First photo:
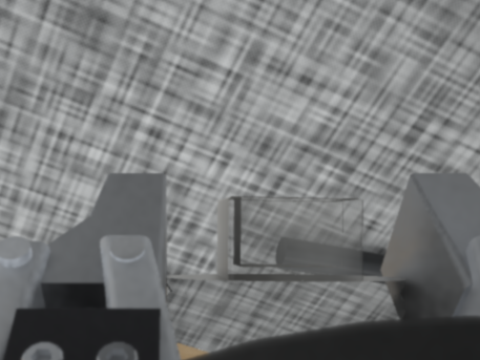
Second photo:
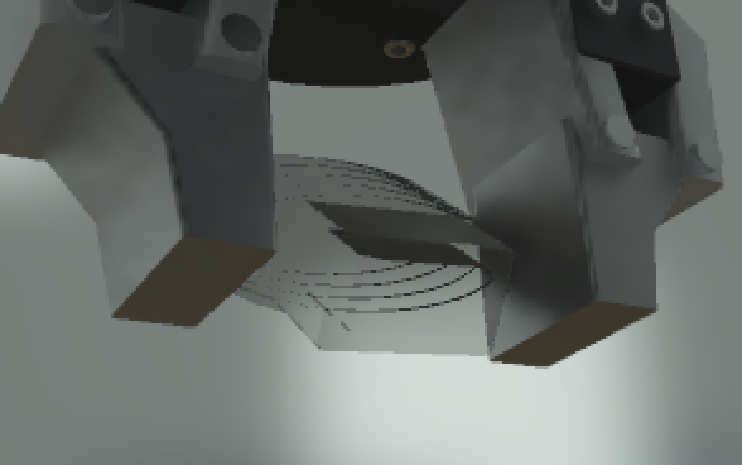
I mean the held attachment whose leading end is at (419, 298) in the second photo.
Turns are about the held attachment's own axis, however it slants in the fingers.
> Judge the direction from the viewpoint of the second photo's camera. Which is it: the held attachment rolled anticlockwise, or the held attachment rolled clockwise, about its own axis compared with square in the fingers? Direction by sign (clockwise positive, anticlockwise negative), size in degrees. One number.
-5
